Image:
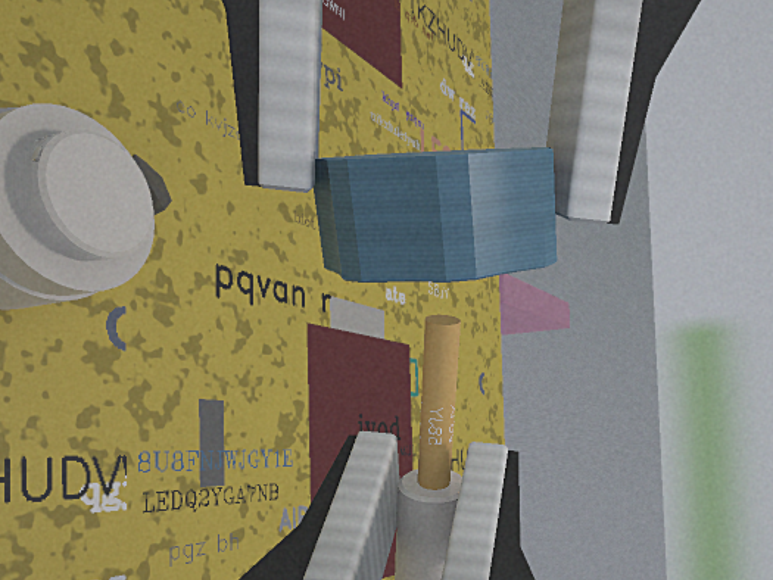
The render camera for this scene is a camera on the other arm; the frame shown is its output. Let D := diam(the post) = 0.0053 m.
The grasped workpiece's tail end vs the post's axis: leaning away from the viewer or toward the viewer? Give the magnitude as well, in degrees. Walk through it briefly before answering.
Leading end at (444, 262)
10 mm back along its center line: (438, 188)
If it were straight, that would be at (448, 189)
The difference has a component of 0.7 px away from the viewer
At about 0.99 px/mm, that's 0.7 / 0.99 = 0.7 mm
Its tail end leans asin(0.7 / 10) = 4° that way, so its leading end points toward the viewer
Answer: Away, 4 degrees

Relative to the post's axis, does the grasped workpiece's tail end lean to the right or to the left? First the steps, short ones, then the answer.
Leading end at (444, 262)
10 mm back along its center line: (438, 188)
If it were straight, that would be at (448, 189)
The difference has a component of 10.3 px to the left
At about 7.41 px/mm, that's 10.3 / 7.41 = 1.4 mm
Its tail end leans asin(1.4 / 10) = 8° that way, so its leading end points to the right
Answer: Left

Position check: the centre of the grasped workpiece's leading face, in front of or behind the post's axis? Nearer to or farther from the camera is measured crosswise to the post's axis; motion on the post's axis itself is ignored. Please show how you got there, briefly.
Leading end at (444, 262), post at (442, 319)
Gap along the axis ≈ 9.5 mm
Pushed straight on, it lands at (441, 327)
Its miss has a component of 7.5 px toward the viewer
Scale that way ≈ 1.98 px/mm
Offset = 7.5 / 1.98 = 3.8 mm
Answer: In front

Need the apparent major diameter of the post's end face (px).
35 px

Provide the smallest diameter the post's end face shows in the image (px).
10 px

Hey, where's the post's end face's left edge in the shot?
(425, 318)

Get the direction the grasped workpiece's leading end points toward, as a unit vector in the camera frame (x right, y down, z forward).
[0.04, 0.94, 0.34]
